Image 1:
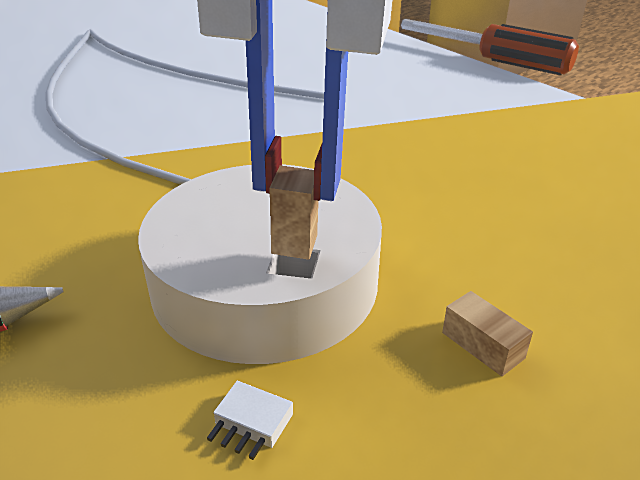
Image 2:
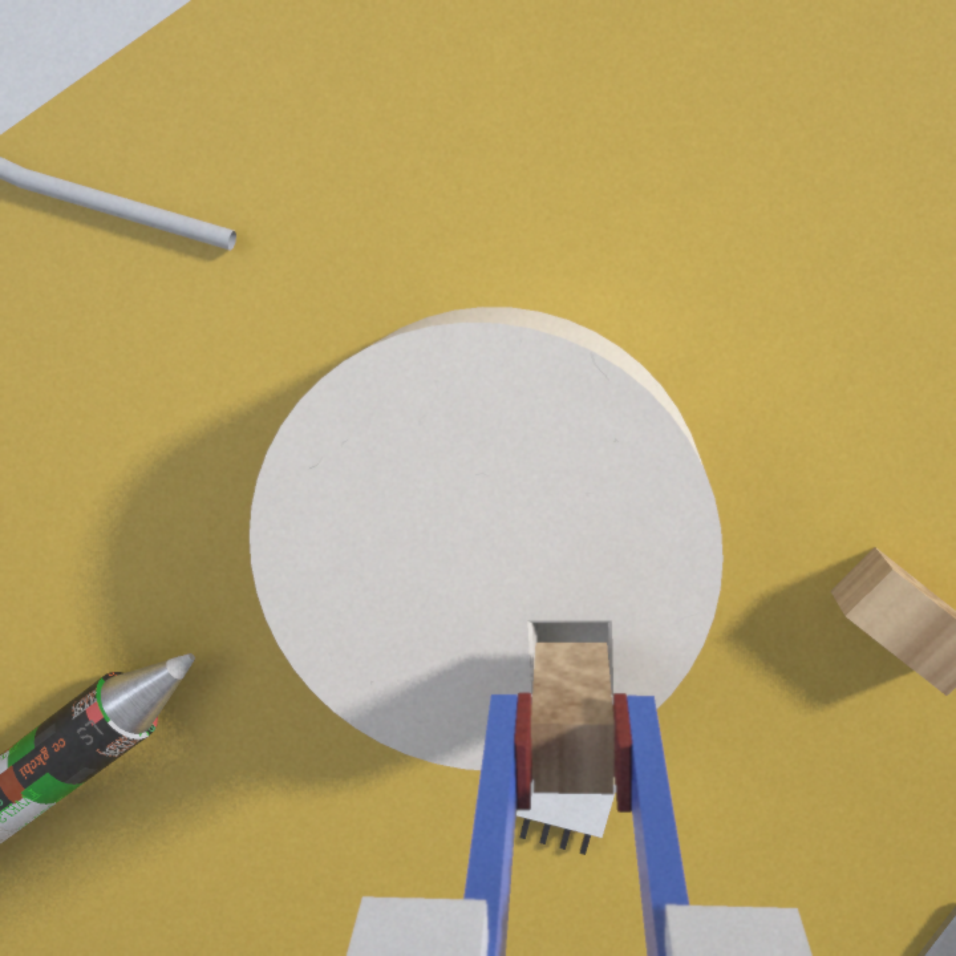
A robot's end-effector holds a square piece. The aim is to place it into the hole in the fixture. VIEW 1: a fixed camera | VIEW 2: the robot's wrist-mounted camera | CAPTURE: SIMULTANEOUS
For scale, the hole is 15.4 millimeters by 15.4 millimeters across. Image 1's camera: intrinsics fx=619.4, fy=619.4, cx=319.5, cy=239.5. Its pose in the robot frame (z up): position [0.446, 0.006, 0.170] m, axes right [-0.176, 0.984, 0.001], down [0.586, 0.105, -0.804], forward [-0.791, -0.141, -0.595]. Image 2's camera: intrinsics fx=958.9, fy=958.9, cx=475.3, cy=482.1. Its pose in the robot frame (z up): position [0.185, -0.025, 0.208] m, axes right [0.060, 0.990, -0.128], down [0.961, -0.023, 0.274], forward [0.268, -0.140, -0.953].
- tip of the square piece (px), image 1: [294, 244]
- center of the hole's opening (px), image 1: [293, 261]
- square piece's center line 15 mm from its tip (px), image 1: [294, 211]
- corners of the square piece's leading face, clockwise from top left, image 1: [280, 229], [317, 235], [309, 259], [271, 253]
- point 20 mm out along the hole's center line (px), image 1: [292, 216]
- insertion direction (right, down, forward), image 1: [0.00, 0.80, 0.59]
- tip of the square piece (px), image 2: [571, 674]
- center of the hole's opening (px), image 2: [571, 659]
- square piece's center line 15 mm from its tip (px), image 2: [572, 716]
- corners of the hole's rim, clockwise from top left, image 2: [531, 624], [608, 624], [610, 693], [534, 693]
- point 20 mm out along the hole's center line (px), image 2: [567, 708]
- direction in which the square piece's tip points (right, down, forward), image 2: [0.09, -0.32, 0.94]
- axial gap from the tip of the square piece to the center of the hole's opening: 7.5 mm
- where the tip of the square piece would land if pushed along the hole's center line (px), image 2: [572, 657]
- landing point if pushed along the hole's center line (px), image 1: [295, 260]
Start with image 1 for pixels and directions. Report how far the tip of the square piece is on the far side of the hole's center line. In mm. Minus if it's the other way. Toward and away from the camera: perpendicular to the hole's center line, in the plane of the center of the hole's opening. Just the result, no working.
+0.4
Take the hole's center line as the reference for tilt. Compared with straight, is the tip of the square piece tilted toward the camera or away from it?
The tip is tilted 3° away from the camera.
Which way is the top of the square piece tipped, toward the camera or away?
toward
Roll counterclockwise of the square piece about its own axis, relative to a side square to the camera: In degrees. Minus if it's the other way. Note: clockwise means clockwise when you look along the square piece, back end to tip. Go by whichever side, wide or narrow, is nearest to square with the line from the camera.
-13
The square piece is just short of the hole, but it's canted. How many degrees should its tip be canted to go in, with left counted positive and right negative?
-2°
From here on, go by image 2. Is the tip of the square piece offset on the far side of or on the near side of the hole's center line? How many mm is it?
0.5 mm to the near side
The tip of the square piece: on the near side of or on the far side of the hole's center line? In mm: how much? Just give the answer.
0.5 mm to the near side
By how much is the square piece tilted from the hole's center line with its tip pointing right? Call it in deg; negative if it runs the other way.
-3
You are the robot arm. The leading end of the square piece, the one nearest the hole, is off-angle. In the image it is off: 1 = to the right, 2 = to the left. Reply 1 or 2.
2
